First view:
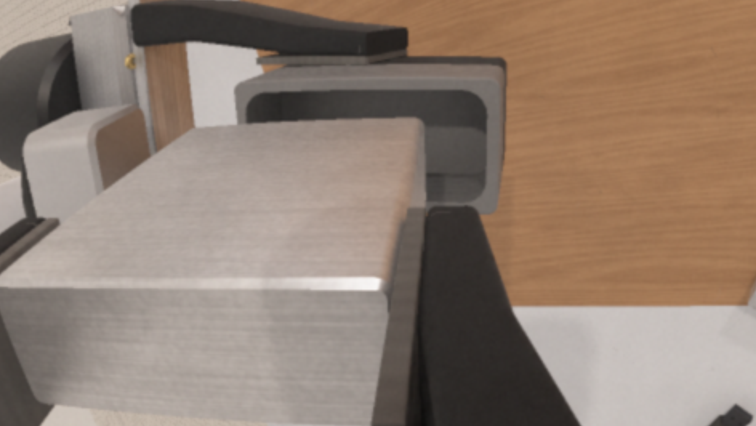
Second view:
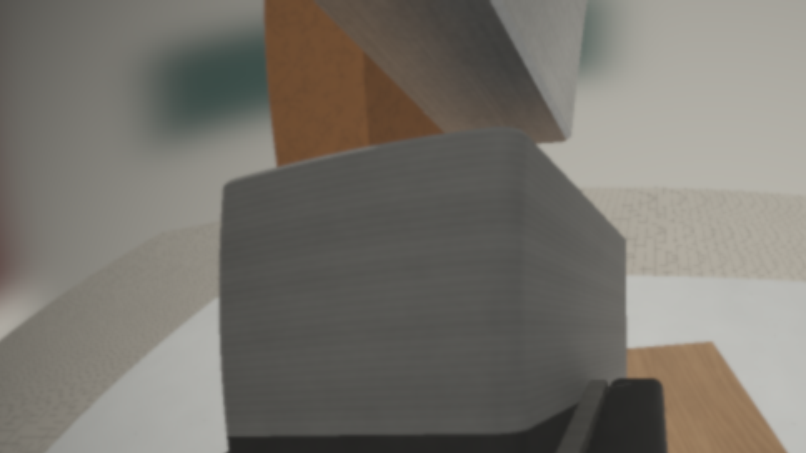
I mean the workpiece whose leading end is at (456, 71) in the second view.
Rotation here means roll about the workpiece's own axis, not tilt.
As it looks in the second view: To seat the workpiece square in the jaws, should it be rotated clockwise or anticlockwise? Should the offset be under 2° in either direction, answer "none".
none
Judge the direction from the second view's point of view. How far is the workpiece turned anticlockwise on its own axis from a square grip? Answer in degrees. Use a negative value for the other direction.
0.0
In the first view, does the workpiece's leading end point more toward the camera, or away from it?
away
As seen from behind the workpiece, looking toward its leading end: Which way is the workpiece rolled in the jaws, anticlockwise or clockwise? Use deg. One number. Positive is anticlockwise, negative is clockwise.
0.0
